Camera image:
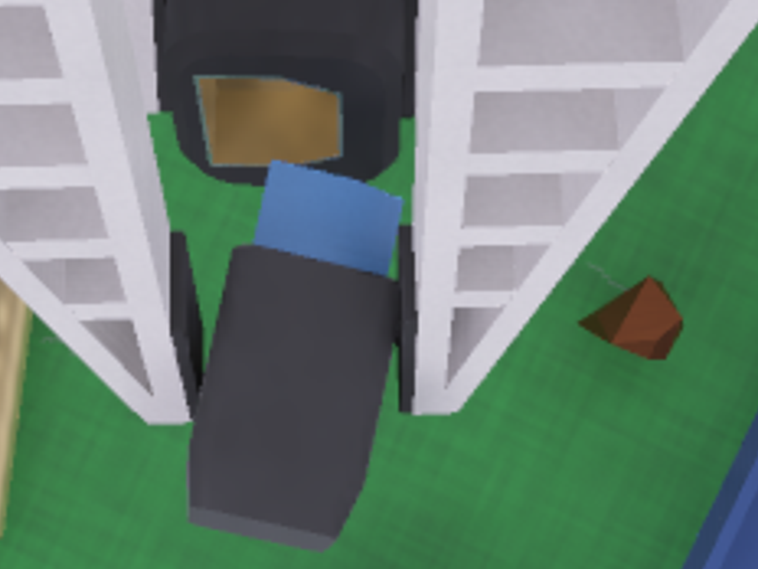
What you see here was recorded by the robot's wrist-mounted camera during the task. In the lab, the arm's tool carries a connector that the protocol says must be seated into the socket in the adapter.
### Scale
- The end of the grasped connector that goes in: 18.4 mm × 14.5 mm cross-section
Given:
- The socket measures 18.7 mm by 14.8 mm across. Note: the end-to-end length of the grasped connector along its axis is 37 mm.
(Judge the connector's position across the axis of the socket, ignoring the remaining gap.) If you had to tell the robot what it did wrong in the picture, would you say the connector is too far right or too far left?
I'd say it's too far right.
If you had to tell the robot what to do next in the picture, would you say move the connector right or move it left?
I'd say move it left.
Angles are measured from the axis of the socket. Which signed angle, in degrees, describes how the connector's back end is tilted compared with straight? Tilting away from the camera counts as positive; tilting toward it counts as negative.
+11°
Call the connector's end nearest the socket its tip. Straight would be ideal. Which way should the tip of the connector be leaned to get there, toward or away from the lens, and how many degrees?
Away from the lens, 11°
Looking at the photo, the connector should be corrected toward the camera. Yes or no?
No
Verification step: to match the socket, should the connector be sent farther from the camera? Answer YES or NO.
YES
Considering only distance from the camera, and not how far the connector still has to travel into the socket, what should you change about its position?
Move it farther from the camera
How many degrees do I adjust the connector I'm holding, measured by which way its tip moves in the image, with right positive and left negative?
-10°
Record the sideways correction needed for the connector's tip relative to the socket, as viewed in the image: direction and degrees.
Left, 10°
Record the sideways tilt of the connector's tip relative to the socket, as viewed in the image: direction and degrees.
Right, 10°
